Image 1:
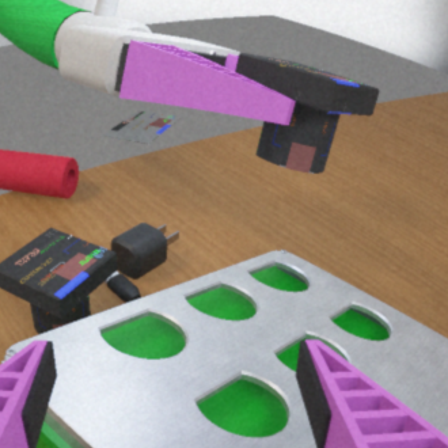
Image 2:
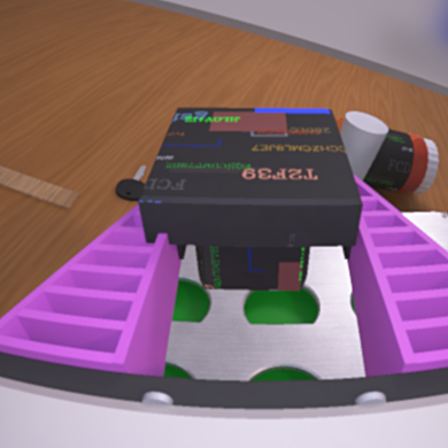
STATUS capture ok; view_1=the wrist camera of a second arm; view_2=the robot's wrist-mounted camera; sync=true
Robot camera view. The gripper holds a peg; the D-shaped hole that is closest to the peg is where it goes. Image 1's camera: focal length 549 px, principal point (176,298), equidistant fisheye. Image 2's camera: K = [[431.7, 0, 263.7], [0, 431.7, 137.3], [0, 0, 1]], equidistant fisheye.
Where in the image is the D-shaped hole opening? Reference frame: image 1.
(221,298)
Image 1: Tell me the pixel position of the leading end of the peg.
(288,160)
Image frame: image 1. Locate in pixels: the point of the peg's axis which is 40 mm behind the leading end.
(309,83)
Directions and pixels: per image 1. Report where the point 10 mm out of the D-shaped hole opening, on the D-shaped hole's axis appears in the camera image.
(225,282)
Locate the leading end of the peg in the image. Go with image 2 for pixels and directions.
(252,267)
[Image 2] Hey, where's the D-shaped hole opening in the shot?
(284,401)
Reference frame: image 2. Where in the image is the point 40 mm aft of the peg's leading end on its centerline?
(252,166)
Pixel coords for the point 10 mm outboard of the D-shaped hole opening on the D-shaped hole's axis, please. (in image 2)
(285,391)
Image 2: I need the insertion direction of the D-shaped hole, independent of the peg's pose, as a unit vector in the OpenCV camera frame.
[-0.01, 0.88, 0.47]
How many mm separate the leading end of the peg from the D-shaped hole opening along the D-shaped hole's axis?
81.4 mm
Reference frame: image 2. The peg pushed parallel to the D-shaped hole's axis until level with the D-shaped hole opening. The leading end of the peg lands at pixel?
(254,385)
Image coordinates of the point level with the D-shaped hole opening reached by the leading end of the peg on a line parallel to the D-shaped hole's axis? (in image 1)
(248,299)
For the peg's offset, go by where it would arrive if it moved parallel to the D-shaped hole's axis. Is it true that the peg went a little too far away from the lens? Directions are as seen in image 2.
Yes
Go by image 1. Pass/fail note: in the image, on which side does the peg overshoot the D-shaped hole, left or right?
Right
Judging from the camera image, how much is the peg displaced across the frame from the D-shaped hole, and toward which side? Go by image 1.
14.5 mm toward the right
